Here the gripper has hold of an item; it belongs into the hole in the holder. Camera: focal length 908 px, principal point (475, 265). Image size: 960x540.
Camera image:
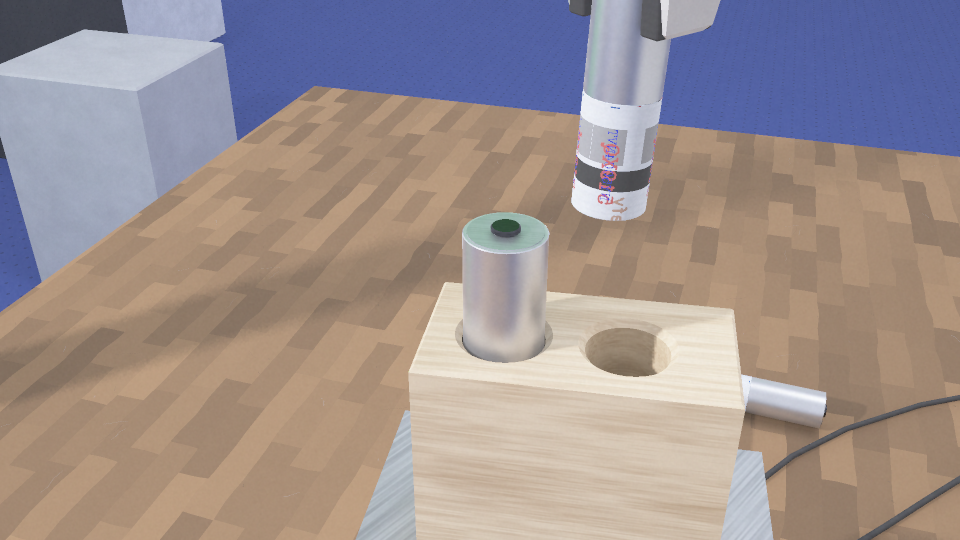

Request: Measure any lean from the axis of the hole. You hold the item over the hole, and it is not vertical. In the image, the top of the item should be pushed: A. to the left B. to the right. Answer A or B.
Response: A
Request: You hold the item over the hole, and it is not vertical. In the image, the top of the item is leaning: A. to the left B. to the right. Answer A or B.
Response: B
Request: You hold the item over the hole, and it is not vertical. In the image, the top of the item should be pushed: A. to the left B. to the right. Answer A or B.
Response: A
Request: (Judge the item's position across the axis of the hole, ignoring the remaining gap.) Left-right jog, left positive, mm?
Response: -7.5 mm
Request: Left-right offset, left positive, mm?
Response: 7.5 mm
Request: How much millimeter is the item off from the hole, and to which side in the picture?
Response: 7.5 mm to the left
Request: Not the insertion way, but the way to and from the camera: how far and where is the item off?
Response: 37.5 mm too far from the camera
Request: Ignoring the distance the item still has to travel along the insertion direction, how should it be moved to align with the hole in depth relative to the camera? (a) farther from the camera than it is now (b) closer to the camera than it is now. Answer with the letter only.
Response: b
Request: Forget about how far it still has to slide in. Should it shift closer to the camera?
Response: Yes
